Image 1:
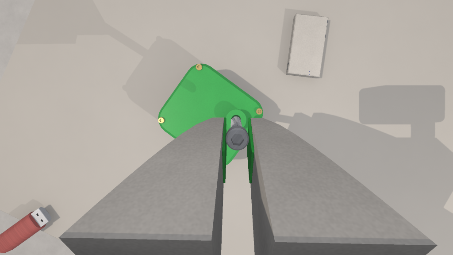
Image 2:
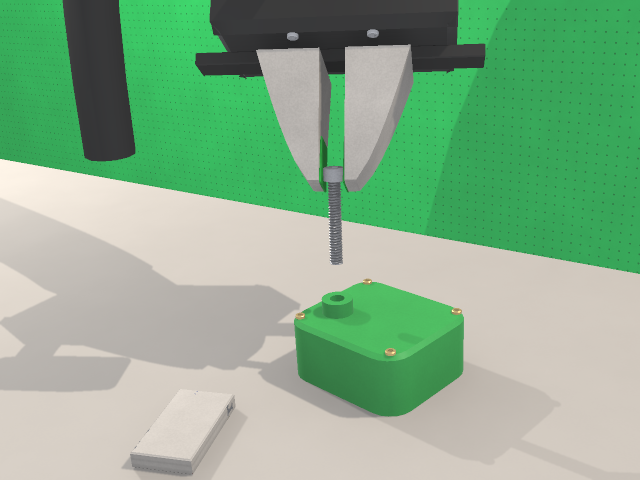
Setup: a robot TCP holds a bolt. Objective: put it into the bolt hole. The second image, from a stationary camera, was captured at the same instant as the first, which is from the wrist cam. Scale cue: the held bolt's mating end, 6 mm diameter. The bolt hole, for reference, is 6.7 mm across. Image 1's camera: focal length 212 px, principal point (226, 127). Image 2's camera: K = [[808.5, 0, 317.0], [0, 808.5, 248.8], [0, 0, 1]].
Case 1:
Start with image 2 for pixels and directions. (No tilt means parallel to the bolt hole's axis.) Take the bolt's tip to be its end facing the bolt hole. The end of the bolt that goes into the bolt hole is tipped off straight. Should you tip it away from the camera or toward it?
away
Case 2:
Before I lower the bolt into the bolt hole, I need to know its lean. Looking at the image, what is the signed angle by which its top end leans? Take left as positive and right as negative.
-2°
